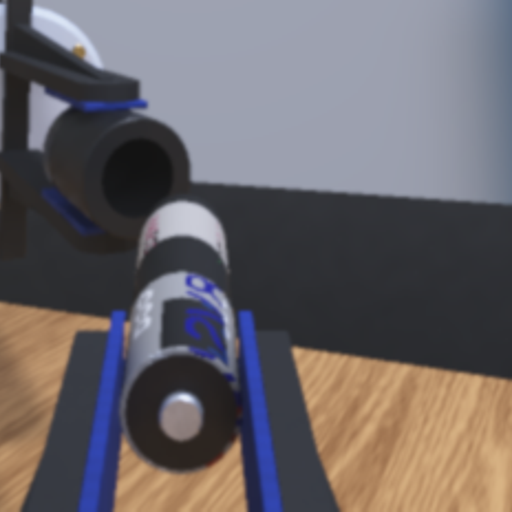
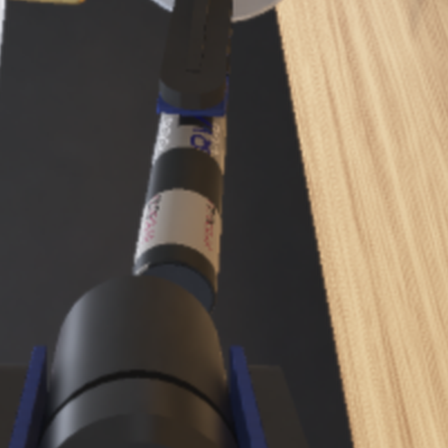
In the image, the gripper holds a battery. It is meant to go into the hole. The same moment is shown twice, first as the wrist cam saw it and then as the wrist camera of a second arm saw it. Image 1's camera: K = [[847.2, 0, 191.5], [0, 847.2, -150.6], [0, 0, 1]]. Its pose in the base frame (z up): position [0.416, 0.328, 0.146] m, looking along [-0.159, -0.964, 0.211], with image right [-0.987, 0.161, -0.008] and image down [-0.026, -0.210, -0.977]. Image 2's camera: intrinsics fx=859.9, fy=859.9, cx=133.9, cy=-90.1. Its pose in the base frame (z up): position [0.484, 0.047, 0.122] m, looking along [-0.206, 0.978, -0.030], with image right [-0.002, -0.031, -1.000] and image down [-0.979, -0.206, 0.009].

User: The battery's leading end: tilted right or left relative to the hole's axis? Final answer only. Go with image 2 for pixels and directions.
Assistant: Left
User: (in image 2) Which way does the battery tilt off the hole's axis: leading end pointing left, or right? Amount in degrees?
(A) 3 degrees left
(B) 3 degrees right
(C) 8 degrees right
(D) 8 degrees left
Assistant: D
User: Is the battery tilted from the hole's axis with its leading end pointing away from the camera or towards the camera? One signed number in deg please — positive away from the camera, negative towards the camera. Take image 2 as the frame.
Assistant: 22
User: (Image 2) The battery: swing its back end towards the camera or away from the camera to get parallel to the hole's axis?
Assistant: Away
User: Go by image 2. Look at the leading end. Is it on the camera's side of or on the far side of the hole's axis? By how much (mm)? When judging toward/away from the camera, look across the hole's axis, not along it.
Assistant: Far side, 1.0 mm
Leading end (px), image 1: [182, 235]
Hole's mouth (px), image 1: [138, 177]
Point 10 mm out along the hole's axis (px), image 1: [155, 187]
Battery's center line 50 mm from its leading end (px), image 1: [181, 412]
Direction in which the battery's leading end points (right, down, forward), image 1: [-0.01, 0.05, 1.00]
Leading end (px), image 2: [172, 295]
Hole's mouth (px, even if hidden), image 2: [138, 356]
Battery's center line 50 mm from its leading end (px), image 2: [193, 120]
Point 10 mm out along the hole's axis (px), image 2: [138, 323]
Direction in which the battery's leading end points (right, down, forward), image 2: [-0.13, 0.35, -0.93]
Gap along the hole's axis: 21.7 mm
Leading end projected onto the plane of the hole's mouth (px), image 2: [178, 361]
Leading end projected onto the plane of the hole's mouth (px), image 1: [141, 207]
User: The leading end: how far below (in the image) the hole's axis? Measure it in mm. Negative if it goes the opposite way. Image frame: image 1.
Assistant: 5.7
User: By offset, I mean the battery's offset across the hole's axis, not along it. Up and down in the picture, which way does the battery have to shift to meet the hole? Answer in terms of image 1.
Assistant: Up
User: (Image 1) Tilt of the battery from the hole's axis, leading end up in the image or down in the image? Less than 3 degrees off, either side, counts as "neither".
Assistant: Up
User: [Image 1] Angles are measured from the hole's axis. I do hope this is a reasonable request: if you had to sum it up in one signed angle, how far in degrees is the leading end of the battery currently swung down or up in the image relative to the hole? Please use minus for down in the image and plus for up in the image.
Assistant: +7°
